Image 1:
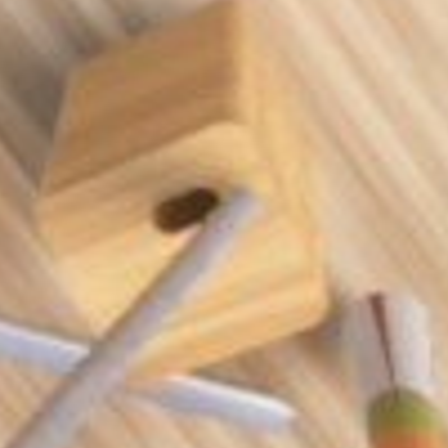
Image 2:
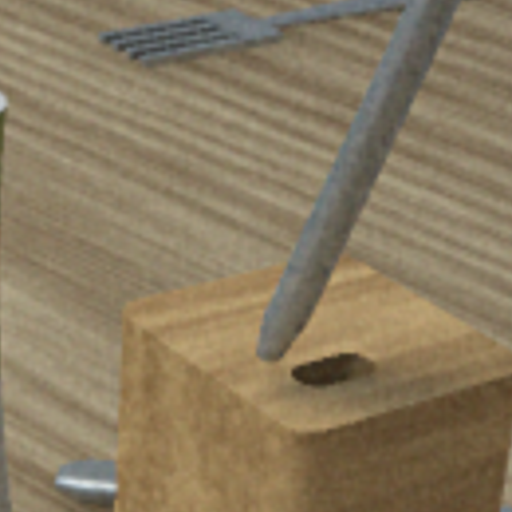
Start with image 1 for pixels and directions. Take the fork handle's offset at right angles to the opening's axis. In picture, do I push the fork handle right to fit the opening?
No

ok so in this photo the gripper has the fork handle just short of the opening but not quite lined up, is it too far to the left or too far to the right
too far to the right

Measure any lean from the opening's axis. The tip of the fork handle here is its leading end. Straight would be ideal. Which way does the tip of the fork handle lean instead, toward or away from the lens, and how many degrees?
Away from the lens, 2°

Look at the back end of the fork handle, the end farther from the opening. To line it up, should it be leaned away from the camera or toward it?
Away

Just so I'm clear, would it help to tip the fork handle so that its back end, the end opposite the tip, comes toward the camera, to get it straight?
No

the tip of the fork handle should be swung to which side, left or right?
left

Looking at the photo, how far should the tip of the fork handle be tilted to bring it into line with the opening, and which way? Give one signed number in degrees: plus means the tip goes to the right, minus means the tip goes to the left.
-19°

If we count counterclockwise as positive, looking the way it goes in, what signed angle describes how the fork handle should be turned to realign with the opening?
-36°

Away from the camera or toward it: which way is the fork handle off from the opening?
toward
